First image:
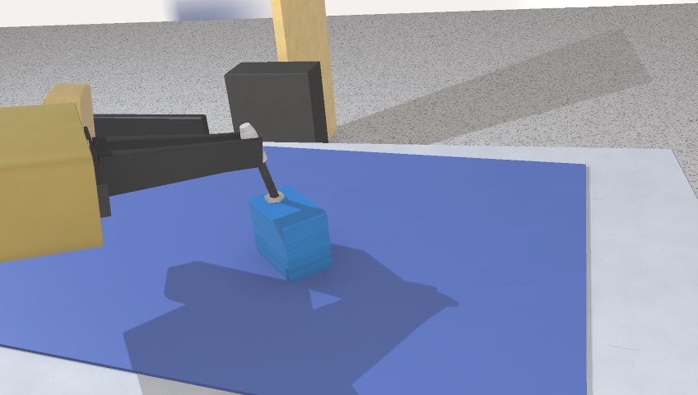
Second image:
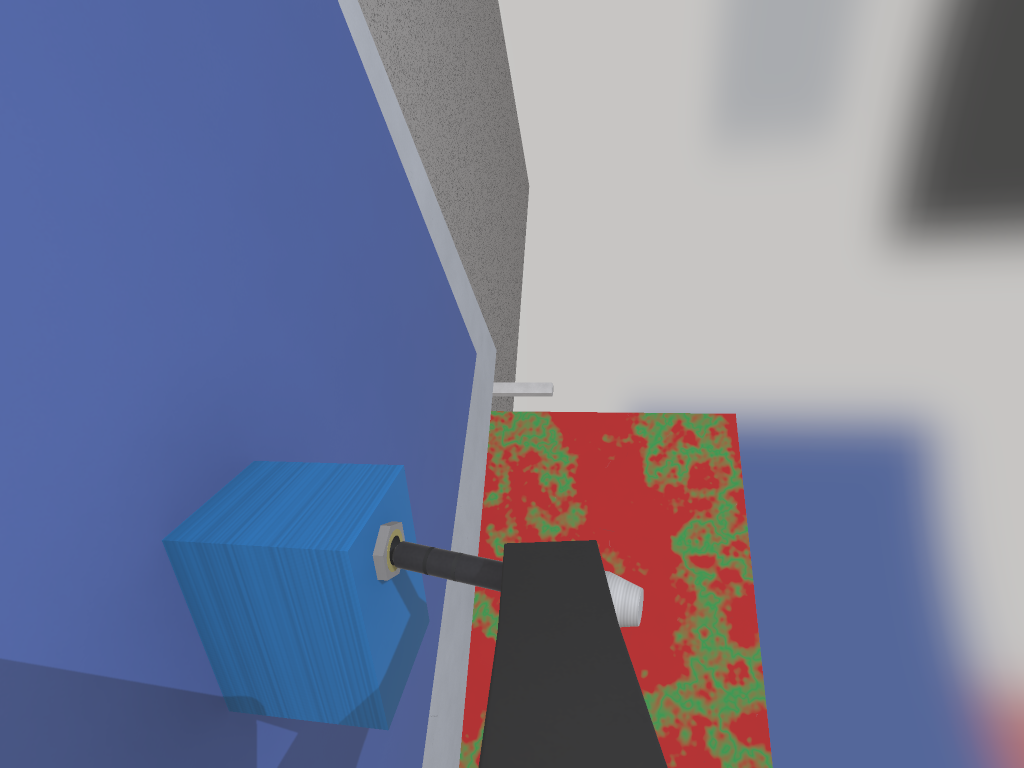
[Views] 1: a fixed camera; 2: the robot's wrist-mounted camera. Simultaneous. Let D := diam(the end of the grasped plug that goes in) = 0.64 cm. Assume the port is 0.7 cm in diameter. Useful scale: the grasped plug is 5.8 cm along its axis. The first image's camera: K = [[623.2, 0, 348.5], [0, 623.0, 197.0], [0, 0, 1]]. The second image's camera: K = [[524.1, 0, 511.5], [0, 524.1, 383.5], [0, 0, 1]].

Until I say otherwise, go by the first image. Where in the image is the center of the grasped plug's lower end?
(274, 195)

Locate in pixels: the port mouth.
(274, 195)

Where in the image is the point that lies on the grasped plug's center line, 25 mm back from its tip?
(262, 166)

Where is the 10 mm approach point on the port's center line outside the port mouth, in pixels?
(272, 183)

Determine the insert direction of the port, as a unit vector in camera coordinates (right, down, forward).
[0.08, 0.88, 0.46]

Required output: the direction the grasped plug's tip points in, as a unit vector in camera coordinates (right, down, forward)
[0.28, 0.80, 0.53]

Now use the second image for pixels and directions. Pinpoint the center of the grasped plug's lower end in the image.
(397, 553)

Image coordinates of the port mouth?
(395, 550)

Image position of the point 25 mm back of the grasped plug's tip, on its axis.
(490, 574)

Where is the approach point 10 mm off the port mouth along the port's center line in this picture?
(434, 552)

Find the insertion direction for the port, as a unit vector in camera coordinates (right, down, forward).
[-0.99, 0.00, 0.17]

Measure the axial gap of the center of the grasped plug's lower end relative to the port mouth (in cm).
0.06

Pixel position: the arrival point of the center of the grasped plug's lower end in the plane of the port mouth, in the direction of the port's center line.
(395, 553)

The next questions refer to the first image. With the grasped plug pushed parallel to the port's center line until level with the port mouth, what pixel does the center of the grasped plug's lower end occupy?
(274, 196)

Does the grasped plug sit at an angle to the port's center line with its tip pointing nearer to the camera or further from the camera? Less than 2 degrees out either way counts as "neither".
further

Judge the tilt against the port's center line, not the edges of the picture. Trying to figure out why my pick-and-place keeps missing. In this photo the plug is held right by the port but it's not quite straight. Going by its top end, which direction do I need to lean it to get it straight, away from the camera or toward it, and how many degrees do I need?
Away from the camera, 3.6°

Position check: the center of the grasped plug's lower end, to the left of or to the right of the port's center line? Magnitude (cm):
0.01 cm right

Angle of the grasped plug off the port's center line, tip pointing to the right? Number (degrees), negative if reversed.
+12.4

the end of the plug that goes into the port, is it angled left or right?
right

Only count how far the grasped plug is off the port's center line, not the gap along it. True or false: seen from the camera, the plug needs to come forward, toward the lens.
False

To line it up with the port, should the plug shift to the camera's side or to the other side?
the other side

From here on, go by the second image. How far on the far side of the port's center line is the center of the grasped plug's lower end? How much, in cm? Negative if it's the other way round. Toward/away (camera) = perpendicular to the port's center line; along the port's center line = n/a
+0.04

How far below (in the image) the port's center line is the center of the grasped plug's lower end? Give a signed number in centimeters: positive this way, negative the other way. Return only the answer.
+0.08

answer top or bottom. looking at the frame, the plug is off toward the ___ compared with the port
bottom
